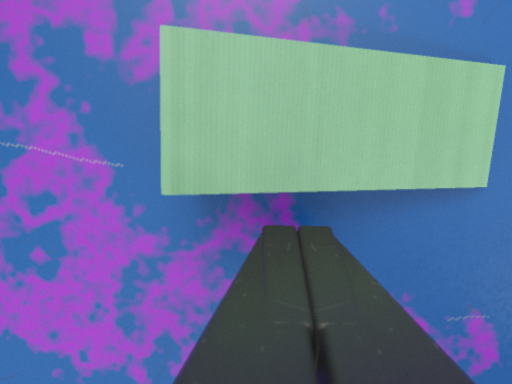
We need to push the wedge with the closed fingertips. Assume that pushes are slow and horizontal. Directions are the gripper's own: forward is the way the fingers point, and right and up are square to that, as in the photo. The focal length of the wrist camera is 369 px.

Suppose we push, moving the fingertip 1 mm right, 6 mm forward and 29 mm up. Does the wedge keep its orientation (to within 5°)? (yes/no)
yes
